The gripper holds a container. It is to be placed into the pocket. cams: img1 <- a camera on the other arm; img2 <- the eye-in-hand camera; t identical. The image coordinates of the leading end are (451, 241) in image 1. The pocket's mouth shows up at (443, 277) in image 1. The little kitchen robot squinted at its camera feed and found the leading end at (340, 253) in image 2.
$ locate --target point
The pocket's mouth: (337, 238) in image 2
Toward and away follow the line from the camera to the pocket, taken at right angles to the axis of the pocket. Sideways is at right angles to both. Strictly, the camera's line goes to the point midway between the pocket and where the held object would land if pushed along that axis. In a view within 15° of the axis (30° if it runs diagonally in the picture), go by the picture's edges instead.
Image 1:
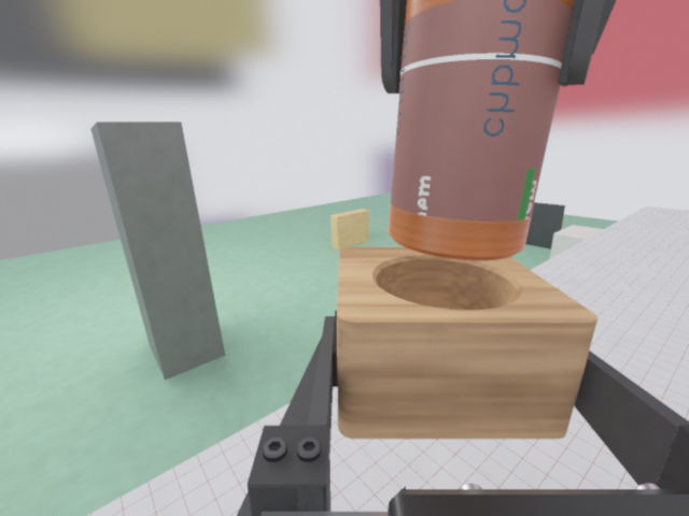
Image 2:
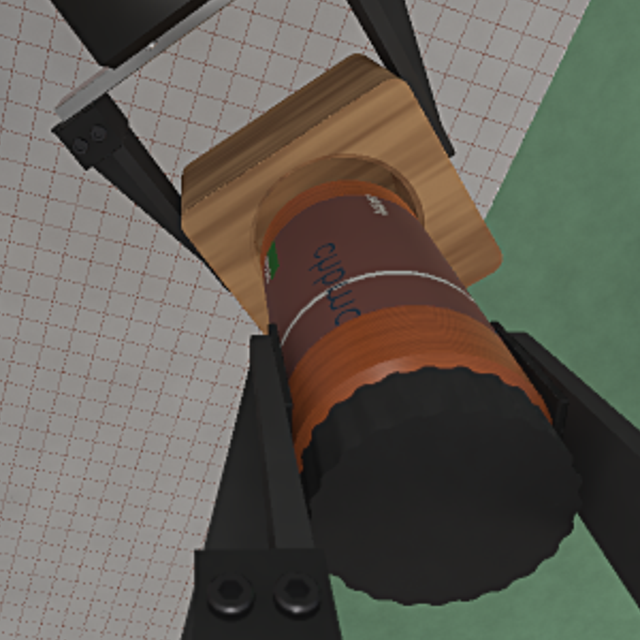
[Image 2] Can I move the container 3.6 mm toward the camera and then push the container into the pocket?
No. That move goes the wrong way. Tilt the container's back end 2.2° right, pivoting on its leading end. Shift the container 3.6 mm away from the camera. Then push it straight in.
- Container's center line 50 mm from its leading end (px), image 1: (471, 107)
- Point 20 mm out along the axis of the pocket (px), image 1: (447, 232)
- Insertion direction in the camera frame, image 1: [0.00, 0.95, 0.32]
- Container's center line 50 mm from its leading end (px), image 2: (374, 341)
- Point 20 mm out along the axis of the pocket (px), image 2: (350, 263)
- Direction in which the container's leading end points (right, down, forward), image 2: [-0.01, -0.43, 0.90]
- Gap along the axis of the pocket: 17.3 mm
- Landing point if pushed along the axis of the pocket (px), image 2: (329, 231)
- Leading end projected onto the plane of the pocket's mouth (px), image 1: (447, 280)
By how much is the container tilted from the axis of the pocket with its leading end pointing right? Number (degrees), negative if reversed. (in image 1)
-2.1
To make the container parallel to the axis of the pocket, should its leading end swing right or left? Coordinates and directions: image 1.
Right
